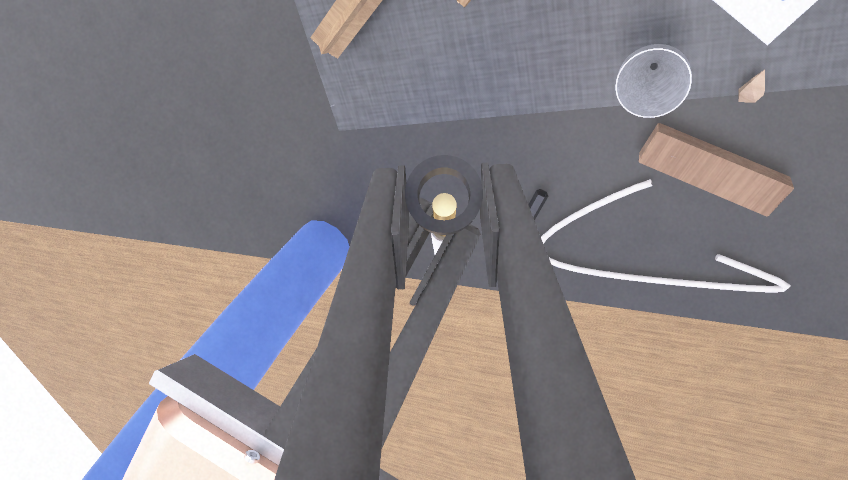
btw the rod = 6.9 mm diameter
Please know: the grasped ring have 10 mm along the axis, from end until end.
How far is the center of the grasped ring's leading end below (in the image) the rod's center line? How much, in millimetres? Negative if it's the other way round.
-2
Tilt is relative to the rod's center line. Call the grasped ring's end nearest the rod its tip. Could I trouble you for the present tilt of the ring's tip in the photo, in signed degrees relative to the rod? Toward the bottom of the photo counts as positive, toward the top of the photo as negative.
-6.6°
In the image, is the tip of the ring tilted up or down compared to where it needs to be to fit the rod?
up
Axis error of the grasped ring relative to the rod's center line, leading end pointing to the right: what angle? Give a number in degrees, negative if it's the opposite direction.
-0.1
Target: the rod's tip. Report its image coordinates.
(444, 204)
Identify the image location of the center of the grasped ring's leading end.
(444, 198)
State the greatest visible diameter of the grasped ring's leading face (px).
73
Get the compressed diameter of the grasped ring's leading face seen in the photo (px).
72
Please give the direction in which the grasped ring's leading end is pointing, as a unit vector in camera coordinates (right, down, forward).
[0.04, 0.03, 1.00]
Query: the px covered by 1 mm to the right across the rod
3.5
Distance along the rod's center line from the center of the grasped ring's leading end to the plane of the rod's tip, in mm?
Can't tell exactly from nearly end-on: roughly 0 to 9 mm. A side view would settle it.
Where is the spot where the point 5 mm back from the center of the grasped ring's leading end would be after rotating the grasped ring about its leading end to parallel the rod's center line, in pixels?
(443, 194)
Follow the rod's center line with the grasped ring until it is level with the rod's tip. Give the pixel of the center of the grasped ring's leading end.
(444, 199)
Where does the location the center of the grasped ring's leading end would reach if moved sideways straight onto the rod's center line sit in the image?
(444, 203)
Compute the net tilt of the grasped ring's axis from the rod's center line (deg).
6.6
